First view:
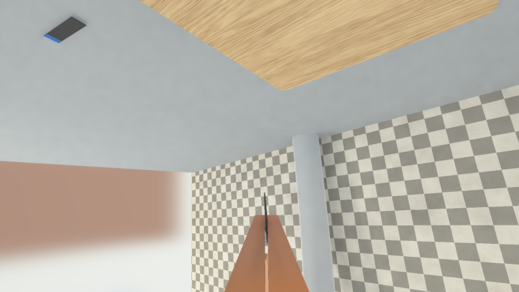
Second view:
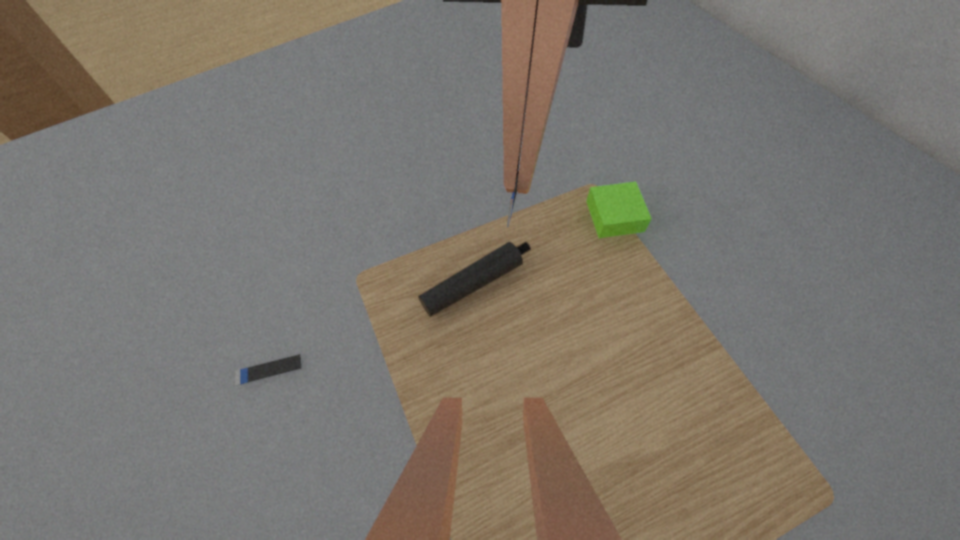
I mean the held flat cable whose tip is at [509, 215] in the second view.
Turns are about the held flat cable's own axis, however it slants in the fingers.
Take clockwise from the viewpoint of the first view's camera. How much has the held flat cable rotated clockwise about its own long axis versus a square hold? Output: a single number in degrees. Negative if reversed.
-5
